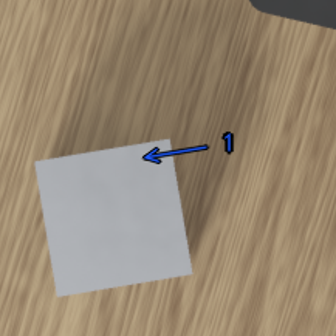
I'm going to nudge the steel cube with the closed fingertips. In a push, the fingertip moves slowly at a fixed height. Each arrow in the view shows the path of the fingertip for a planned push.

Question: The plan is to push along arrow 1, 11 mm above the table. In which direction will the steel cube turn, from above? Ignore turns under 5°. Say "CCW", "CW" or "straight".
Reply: CCW
